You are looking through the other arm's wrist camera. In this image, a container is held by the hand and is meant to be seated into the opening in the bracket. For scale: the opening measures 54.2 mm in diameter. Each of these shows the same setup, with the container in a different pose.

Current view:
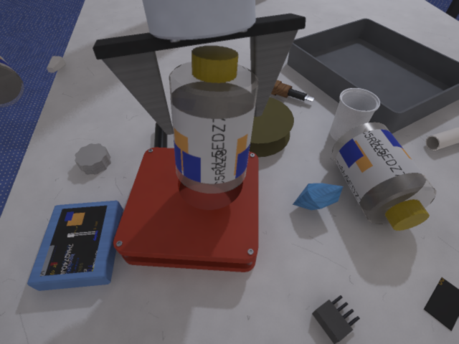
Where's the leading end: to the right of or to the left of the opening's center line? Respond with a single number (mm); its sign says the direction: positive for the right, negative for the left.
+1.4

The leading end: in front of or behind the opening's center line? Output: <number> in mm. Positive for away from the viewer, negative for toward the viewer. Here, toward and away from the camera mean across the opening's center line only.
-8.1

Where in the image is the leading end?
[211, 171]

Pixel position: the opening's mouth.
[210, 181]

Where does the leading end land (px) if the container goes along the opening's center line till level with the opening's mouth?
[212, 189]

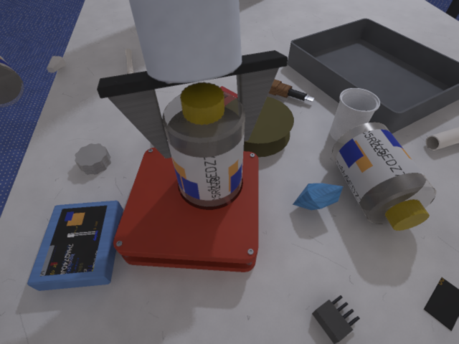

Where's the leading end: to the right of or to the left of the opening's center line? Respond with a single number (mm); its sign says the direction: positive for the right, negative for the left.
0.0

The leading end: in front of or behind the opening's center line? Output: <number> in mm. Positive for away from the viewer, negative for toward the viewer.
0.0

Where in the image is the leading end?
[210, 181]

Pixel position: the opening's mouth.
[210, 181]

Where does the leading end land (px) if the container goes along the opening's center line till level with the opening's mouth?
[210, 181]

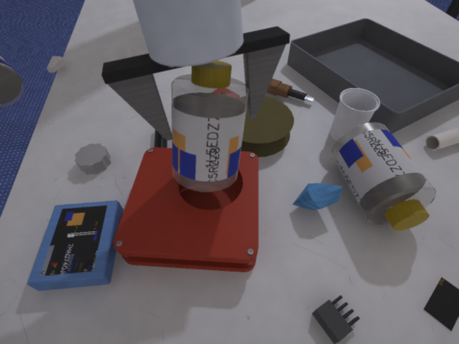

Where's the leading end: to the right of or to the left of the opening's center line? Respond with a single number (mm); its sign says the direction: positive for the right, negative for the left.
-3.7

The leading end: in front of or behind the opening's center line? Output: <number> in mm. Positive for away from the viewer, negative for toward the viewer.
+1.1

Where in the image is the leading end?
[205, 174]

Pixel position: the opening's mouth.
[210, 181]

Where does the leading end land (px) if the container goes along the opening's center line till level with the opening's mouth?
[206, 181]

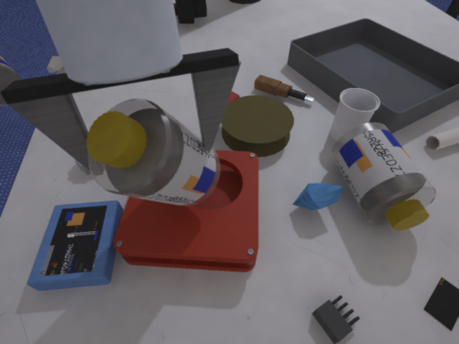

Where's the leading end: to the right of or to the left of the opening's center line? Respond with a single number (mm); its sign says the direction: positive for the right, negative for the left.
-15.5

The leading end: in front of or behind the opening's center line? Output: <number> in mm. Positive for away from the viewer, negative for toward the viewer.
-3.7

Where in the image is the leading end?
[189, 172]

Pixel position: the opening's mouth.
[210, 181]

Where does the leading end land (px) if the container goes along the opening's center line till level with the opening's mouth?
[192, 188]

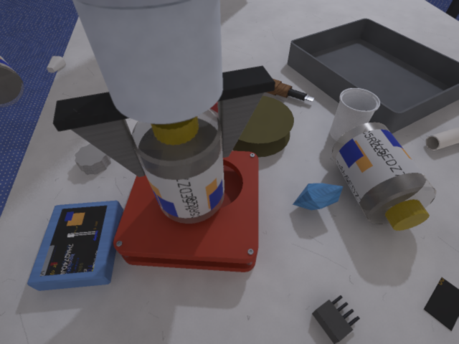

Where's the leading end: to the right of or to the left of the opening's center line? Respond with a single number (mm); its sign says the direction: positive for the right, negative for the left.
-16.4

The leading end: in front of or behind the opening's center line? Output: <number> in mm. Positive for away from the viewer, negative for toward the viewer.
-12.3

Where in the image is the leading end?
[191, 194]

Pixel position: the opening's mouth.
[210, 181]

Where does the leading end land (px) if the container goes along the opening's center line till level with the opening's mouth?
[192, 196]

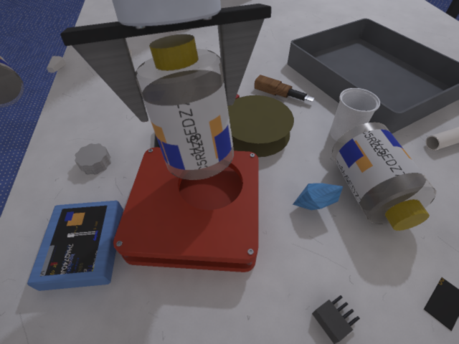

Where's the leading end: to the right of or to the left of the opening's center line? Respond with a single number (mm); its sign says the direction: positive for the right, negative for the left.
-5.7

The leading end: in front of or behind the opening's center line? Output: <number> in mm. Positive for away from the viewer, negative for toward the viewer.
+3.5

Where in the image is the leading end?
[200, 158]

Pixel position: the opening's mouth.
[210, 181]

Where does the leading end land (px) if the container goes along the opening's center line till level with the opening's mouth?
[203, 179]
